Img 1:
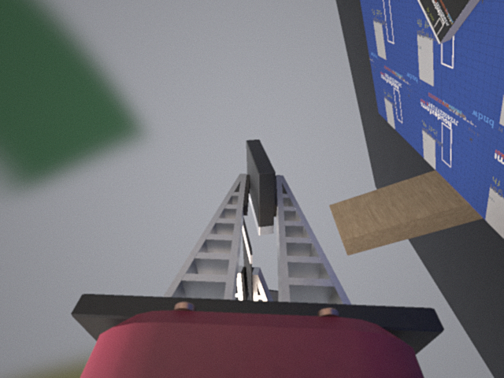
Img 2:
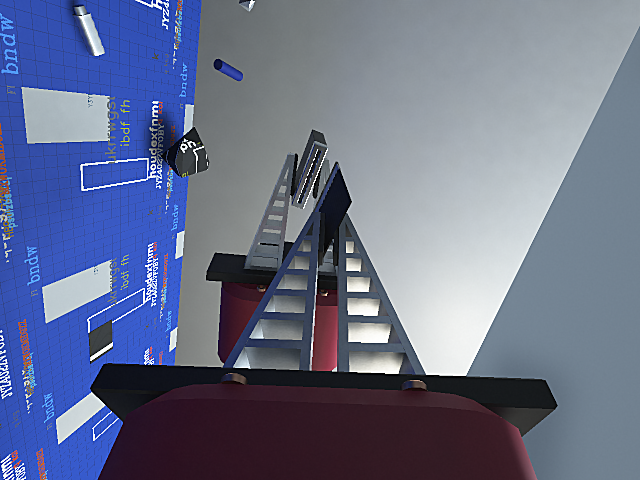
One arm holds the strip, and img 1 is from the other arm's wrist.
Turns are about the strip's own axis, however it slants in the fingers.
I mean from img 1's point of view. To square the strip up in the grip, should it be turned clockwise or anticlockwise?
Clockwise

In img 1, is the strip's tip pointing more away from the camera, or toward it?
Toward

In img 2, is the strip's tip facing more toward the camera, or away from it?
Away
